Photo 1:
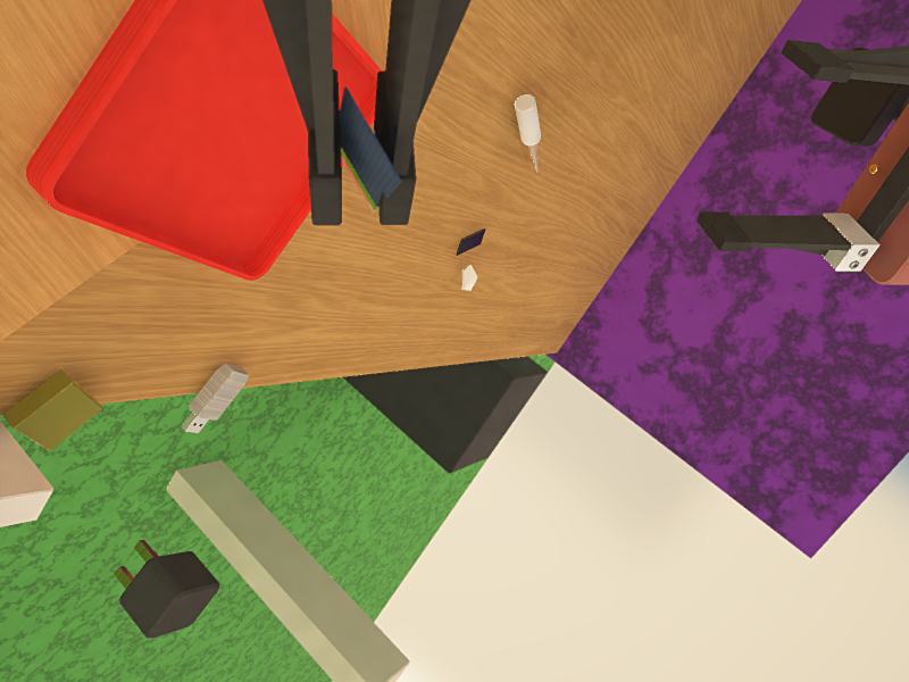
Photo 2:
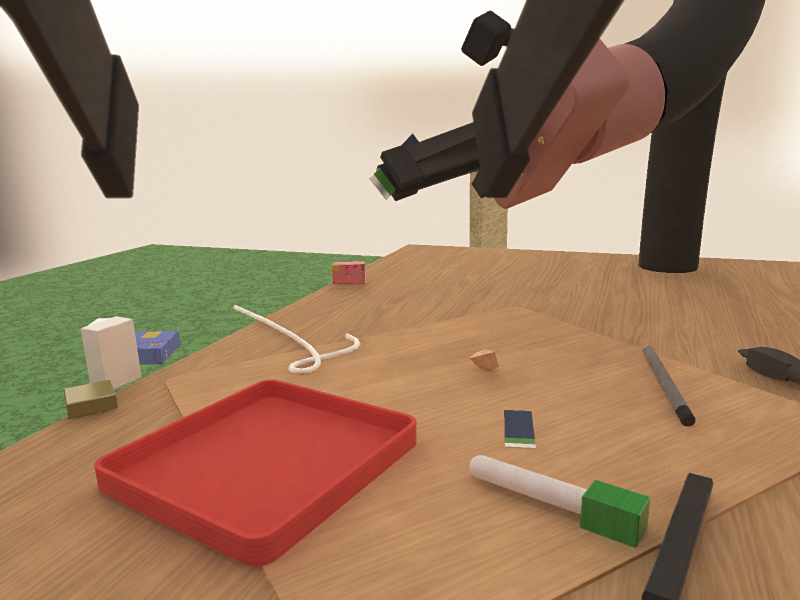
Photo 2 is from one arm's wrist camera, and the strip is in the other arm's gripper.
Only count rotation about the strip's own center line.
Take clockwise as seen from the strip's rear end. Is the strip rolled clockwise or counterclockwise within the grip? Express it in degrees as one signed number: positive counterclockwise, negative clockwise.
29.8
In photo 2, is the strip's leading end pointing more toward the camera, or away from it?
Toward
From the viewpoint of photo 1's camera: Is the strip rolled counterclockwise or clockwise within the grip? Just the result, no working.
Counterclockwise
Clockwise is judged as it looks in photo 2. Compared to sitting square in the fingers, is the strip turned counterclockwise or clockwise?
Clockwise
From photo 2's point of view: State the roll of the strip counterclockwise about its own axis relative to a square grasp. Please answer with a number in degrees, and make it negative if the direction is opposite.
-29.8
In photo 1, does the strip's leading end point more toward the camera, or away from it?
Away
